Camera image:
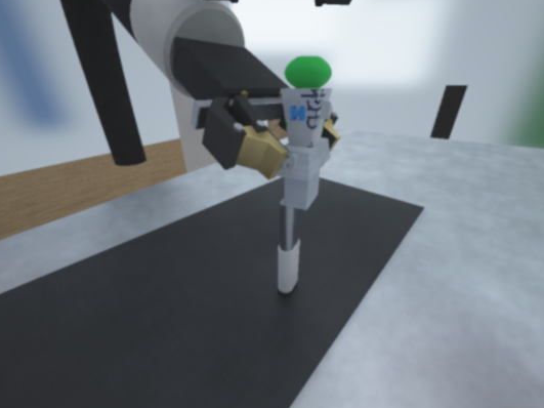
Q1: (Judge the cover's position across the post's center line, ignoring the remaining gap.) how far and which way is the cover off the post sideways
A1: 7.7 mm right
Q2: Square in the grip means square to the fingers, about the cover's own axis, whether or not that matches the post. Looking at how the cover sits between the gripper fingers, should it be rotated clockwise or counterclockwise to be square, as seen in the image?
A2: Clockwise
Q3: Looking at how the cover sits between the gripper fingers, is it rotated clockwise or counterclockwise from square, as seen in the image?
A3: Counterclockwise
